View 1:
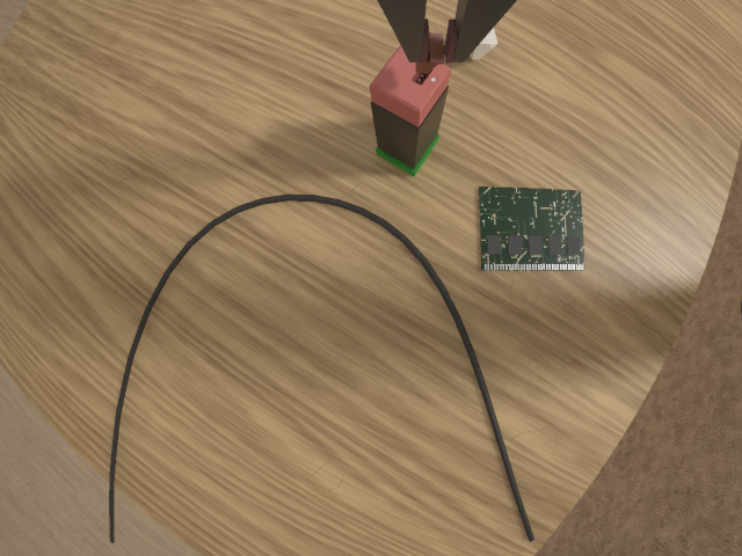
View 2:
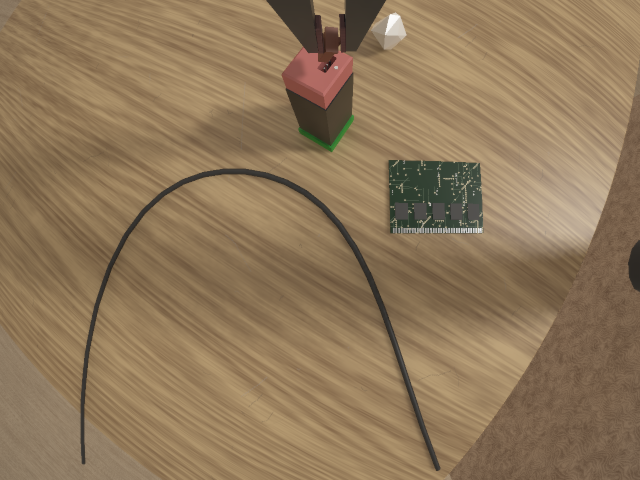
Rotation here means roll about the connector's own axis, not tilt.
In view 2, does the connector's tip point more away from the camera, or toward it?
Away
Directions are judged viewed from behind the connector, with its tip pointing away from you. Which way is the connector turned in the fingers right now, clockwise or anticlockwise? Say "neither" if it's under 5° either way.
neither
